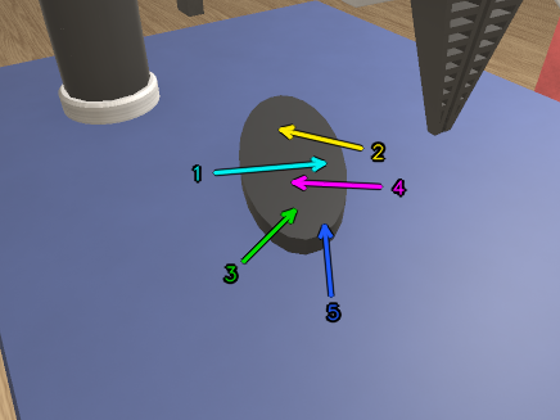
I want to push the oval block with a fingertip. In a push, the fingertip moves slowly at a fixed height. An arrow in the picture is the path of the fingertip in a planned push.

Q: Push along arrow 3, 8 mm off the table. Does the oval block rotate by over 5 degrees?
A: Yes.
